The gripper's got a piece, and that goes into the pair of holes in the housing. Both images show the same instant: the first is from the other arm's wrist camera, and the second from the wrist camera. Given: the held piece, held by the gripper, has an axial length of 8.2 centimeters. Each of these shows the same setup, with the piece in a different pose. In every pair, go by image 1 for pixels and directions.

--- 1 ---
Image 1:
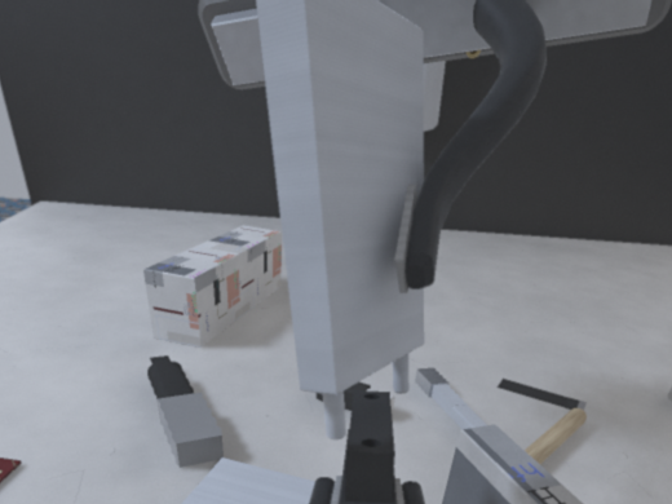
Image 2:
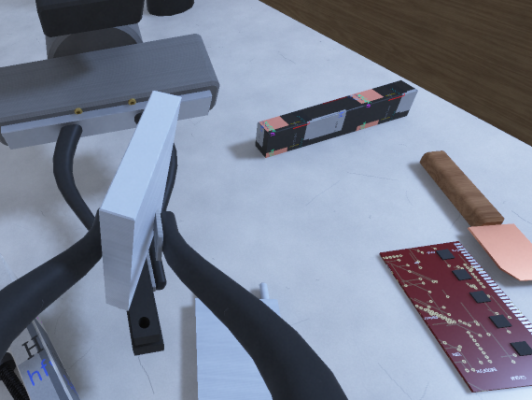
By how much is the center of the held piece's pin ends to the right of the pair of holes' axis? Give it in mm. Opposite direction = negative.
0.2
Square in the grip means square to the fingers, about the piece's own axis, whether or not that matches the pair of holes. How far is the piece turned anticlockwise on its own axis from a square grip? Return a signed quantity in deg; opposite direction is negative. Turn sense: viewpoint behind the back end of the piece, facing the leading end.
-15
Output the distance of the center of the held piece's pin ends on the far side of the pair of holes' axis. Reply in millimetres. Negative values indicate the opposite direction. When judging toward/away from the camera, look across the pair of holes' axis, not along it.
-6.1
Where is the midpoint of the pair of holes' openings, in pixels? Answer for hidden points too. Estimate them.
[371, 417]

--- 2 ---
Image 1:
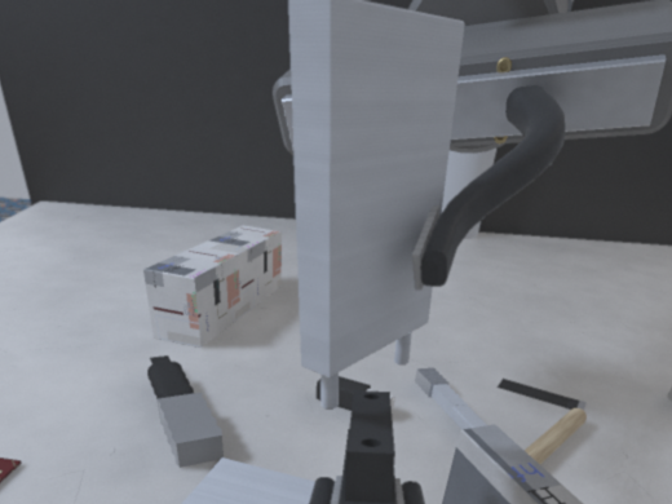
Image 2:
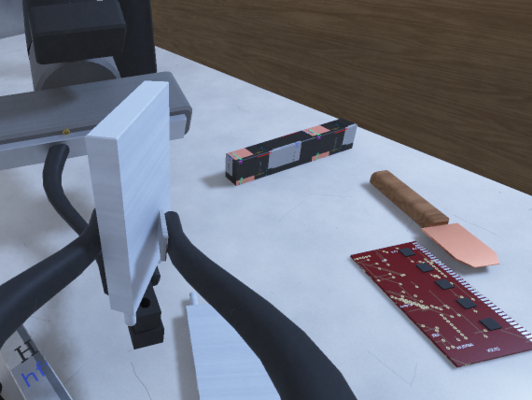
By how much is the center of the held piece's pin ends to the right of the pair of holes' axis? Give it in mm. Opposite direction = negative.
-1.4
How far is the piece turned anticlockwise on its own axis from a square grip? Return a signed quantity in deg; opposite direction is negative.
-19
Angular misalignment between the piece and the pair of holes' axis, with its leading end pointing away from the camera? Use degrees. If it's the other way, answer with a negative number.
11
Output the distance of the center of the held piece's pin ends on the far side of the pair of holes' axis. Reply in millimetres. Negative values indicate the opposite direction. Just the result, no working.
14.2
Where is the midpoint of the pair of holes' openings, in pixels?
[371, 417]
